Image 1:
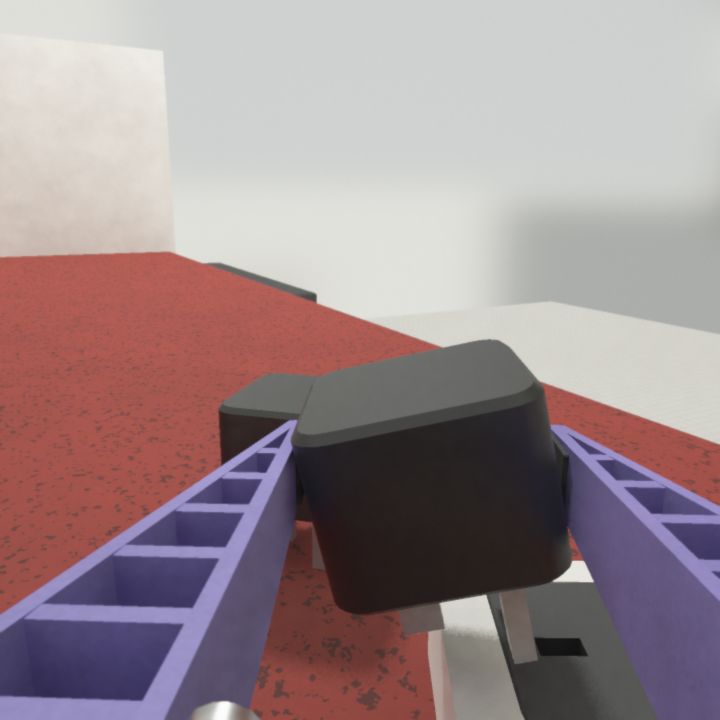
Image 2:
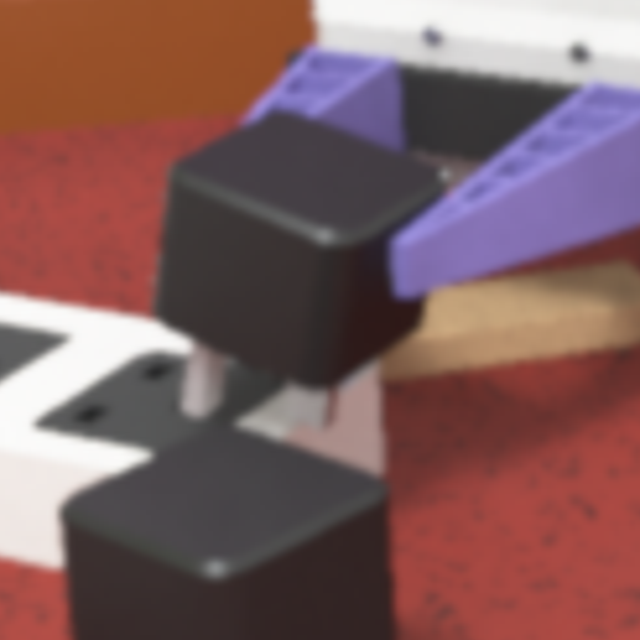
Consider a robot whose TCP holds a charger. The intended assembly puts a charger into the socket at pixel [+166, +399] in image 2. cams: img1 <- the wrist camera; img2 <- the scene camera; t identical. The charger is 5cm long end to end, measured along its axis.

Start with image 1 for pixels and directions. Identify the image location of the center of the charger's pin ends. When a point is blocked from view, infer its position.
[462, 620]
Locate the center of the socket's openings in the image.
[599, 647]
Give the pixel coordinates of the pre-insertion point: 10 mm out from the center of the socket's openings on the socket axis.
[604, 602]
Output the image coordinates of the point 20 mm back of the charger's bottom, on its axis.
[442, 530]
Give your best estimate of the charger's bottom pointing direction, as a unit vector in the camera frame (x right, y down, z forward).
[0.22, 0.95, 0.23]
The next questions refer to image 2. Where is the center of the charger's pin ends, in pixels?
[276, 406]
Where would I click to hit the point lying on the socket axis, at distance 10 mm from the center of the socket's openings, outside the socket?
[162, 351]
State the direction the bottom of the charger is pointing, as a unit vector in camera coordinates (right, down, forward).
[-0.17, 0.89, 0.43]
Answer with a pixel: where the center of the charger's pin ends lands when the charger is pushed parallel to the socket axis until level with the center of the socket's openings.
[277, 425]
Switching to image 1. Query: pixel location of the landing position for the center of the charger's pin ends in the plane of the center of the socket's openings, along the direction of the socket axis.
[461, 638]
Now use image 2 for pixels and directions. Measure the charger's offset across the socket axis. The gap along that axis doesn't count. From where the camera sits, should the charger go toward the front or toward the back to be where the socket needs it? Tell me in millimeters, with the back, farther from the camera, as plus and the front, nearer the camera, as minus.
+16.7 mm
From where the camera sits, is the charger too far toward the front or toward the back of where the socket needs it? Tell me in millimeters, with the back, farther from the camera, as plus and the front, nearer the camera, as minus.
-16.7 mm
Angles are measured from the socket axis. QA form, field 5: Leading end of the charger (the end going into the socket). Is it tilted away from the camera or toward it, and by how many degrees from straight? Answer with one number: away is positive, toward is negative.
8°
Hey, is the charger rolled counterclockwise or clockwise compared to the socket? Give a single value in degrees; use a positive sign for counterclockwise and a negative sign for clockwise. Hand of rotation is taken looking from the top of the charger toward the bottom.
-1
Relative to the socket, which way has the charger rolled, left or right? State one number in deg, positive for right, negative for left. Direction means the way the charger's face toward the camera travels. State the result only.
-1
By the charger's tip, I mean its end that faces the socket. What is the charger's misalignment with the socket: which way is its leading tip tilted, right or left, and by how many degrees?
Left, 11 degrees
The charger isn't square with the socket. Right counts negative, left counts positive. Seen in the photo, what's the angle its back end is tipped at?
-11°
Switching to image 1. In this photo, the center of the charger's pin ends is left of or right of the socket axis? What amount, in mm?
25.8 mm left
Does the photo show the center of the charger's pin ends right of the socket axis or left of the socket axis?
left
